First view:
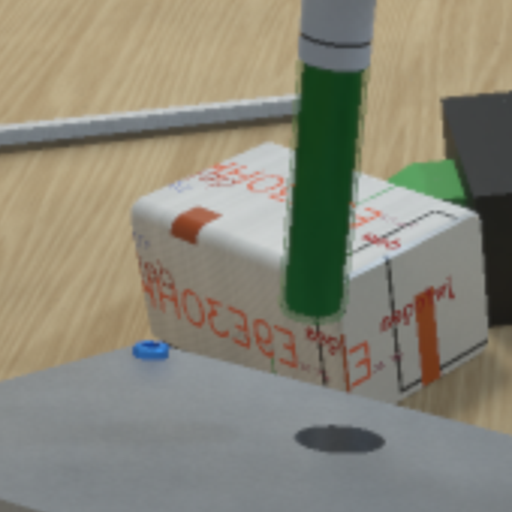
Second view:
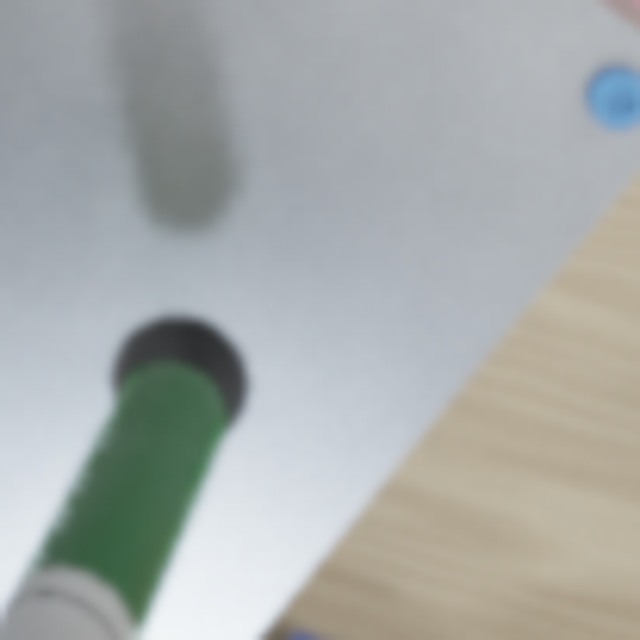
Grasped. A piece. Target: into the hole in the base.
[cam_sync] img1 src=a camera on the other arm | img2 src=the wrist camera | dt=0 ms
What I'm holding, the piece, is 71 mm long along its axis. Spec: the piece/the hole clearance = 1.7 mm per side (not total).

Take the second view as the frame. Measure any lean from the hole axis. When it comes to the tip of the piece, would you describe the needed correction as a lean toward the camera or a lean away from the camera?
Away
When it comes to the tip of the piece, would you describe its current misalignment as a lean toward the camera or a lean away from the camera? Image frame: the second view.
Toward
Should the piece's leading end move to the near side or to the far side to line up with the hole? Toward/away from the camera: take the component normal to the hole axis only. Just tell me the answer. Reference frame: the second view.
far side
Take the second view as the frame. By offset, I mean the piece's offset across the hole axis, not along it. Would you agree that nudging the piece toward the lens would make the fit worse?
Yes
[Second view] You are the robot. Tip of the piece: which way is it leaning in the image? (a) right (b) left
a
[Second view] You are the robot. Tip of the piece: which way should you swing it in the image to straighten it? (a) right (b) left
b
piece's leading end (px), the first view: (312, 312)
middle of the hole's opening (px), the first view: (339, 439)
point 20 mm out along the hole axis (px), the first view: (348, 298)
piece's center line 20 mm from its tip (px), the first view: (324, 171)
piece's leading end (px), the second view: (174, 413)
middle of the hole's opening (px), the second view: (179, 382)
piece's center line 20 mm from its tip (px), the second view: (118, 529)
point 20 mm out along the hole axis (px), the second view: (173, 482)
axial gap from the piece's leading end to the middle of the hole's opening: 17.8 mm
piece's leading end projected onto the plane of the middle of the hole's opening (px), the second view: (179, 331)
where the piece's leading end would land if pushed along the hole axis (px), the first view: (305, 437)
